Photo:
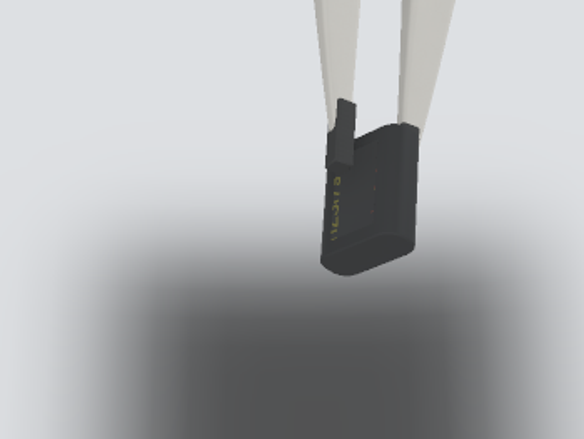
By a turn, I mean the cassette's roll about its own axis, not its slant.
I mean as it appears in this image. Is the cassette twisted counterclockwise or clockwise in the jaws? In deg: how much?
clockwise, 18°

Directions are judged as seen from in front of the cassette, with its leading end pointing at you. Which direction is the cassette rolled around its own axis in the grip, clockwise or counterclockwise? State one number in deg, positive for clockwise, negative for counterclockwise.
18
